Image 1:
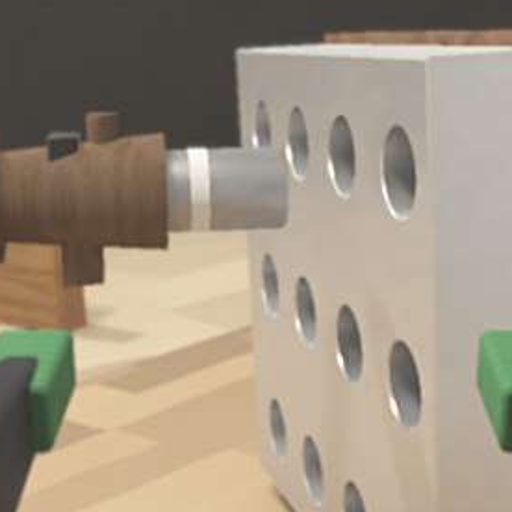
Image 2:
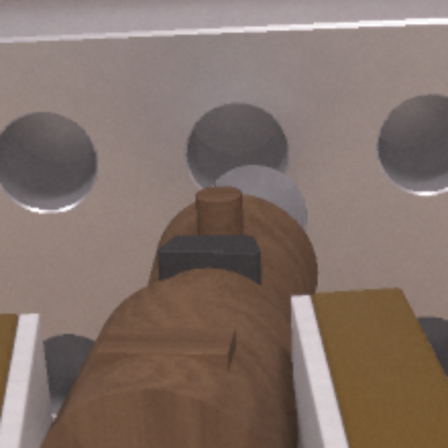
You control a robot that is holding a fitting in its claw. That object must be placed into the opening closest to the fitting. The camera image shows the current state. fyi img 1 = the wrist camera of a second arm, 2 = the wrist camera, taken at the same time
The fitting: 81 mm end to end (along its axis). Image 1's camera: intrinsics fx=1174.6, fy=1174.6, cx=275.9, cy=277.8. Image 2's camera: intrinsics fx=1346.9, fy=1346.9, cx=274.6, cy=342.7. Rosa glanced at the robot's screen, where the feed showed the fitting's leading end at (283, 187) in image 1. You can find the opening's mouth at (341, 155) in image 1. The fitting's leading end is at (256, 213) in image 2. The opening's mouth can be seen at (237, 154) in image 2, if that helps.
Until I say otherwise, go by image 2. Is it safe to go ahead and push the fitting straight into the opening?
No. Tilt the fitting's tail end 9 deg to the right and 2 deg further from the camera, pivoting on its tip. Shift the fitting 2.2 mm to the left and 5.0 mm nearer to the camera. Then push it straight in.
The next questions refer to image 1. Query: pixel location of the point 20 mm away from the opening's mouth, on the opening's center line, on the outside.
(242, 164)
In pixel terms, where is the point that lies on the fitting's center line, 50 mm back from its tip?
(19, 196)
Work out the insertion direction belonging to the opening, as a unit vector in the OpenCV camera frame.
[0.96, -0.10, 0.25]
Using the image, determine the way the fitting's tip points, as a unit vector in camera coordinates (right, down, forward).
[0.99, -0.04, 0.12]
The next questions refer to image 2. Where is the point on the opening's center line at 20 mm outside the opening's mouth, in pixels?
(240, 200)
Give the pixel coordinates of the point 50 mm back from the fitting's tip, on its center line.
(205, 361)
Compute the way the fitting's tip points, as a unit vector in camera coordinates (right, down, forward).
[0.11, -0.43, 0.90]
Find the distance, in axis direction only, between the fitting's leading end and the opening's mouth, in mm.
12.7 mm
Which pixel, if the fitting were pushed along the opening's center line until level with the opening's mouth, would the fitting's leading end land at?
(253, 183)
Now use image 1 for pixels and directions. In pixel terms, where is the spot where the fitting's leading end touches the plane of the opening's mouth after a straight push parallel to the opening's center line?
(345, 182)
